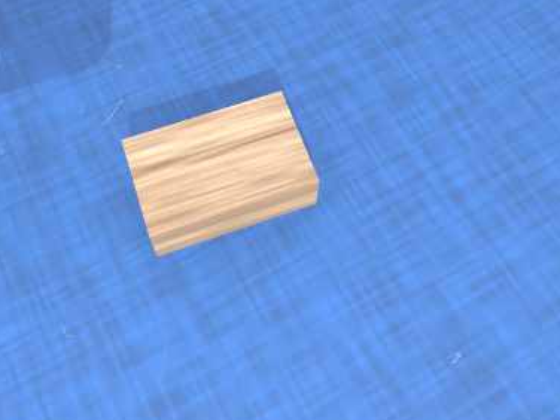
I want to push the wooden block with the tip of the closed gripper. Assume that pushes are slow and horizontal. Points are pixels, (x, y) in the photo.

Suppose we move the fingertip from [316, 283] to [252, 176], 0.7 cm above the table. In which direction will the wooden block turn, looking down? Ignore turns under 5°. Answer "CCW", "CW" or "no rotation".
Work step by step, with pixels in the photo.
In the photo, it goes mostly up.
The center of mass is at [220, 172].
The push's line passes right of the center of mass.
Pushing up, right of the center of mass, turns it counterclockwise.
Answer: CCW
